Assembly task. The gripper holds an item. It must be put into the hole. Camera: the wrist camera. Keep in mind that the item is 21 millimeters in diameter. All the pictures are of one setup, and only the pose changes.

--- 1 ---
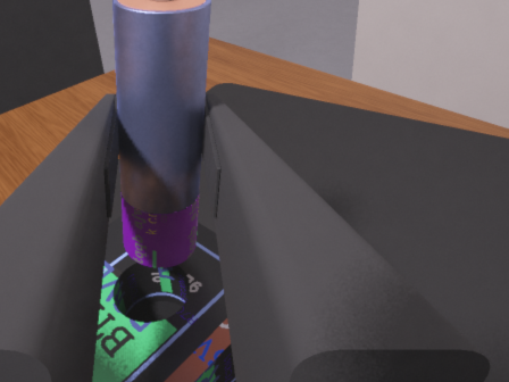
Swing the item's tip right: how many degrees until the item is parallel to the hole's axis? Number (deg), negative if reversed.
7

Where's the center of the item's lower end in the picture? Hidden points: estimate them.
(159, 240)

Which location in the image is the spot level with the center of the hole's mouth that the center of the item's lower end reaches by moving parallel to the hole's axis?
(163, 263)

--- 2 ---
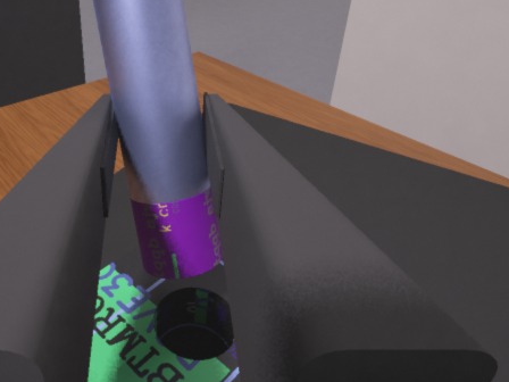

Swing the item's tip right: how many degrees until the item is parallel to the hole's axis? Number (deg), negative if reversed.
-12

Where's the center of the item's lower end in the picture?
(183, 259)

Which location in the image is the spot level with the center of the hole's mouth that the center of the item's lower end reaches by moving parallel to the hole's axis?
(181, 297)

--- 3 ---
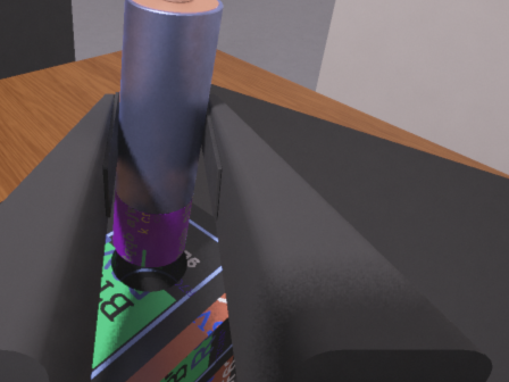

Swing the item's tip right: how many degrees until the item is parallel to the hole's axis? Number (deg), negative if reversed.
3

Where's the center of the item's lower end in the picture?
(149, 240)

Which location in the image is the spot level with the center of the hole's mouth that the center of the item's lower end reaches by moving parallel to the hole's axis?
(148, 250)

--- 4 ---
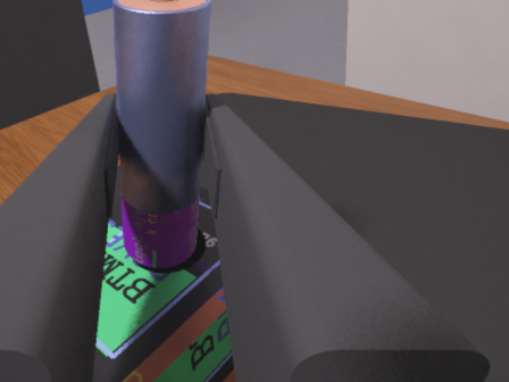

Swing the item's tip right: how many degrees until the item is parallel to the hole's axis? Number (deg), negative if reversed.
8

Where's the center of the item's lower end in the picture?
(159, 240)

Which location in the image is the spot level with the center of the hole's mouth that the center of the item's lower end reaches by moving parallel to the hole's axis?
(160, 245)

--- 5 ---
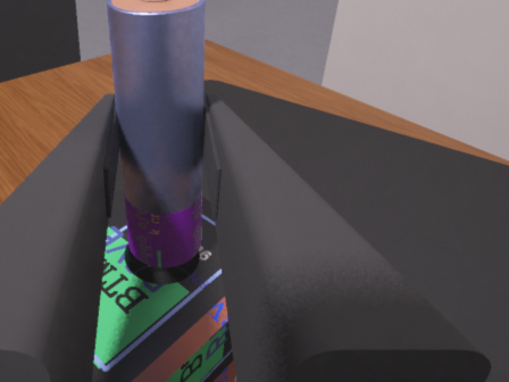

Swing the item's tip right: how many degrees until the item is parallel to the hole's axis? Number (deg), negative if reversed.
-2

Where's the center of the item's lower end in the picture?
(164, 240)

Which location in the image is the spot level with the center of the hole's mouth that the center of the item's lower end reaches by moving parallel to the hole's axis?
(164, 249)

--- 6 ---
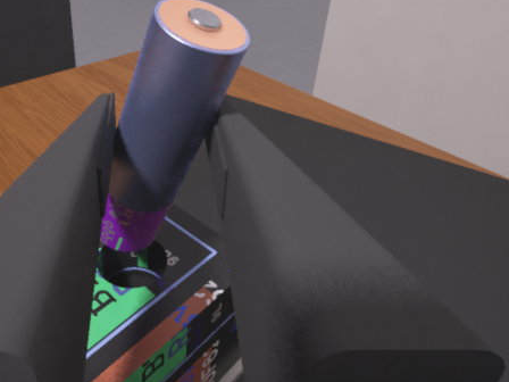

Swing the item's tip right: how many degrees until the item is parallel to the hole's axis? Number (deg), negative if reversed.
15

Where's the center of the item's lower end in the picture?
(124, 221)

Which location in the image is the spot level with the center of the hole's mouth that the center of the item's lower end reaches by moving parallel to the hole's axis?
(125, 250)

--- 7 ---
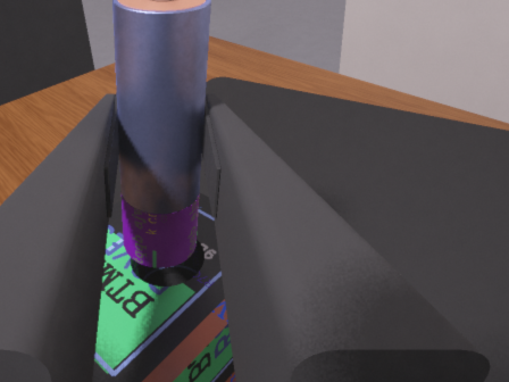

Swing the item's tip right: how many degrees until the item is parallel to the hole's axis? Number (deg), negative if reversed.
6

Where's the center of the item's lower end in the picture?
(159, 240)

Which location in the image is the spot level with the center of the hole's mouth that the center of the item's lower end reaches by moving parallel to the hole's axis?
(161, 254)
